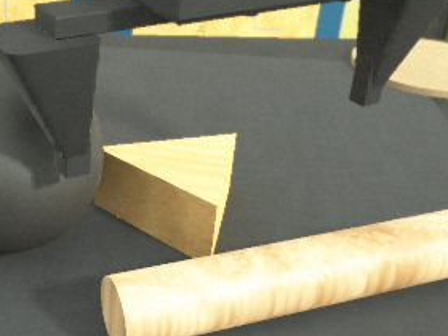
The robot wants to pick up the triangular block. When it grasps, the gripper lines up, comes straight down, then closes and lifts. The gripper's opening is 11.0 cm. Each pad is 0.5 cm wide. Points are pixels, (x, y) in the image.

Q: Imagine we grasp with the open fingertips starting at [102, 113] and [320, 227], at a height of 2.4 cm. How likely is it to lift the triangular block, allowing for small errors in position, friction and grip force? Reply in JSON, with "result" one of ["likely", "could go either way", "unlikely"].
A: {"result": "could go either way"}
